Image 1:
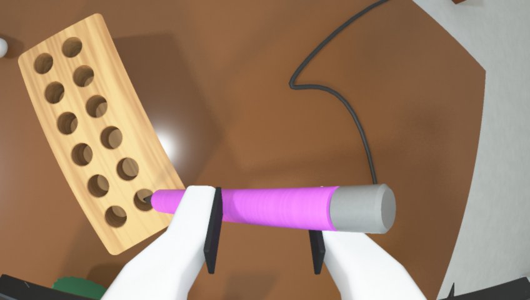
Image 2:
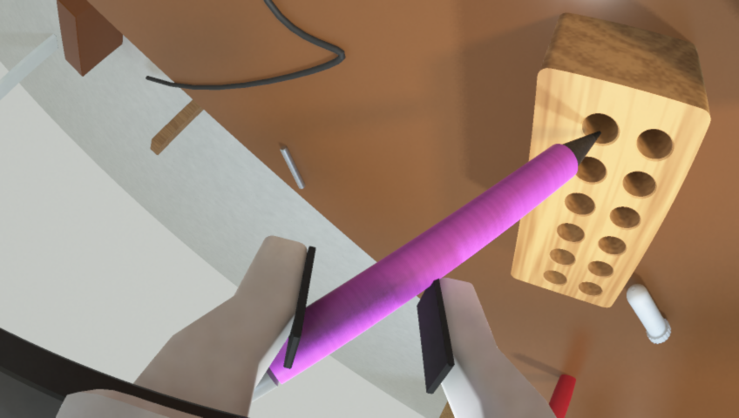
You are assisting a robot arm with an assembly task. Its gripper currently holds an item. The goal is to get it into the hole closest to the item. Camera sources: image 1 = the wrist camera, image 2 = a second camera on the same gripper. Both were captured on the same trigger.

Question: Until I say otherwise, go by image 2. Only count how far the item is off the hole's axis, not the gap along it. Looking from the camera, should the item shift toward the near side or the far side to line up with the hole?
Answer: Near side
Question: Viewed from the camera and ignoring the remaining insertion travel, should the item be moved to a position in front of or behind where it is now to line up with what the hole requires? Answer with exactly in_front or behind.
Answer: in_front
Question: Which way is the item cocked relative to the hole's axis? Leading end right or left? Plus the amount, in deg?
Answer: 25° right
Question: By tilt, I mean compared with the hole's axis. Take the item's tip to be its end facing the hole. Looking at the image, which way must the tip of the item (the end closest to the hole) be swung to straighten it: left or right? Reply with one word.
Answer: left
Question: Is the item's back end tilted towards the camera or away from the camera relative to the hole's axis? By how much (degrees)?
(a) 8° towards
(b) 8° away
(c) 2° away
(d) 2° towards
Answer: a
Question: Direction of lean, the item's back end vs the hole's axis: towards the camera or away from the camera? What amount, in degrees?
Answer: 8° towards
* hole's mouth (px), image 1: (144, 200)
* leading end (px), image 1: (143, 199)
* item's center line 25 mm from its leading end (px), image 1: (163, 201)
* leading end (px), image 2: (599, 132)
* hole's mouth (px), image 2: (599, 129)
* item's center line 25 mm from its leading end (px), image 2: (557, 165)
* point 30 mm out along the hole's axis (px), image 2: (586, 197)
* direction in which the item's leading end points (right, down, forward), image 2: [0.81, -0.48, 0.33]
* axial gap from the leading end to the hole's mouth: 0 mm
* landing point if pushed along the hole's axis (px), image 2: (599, 131)
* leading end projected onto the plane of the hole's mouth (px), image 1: (144, 199)
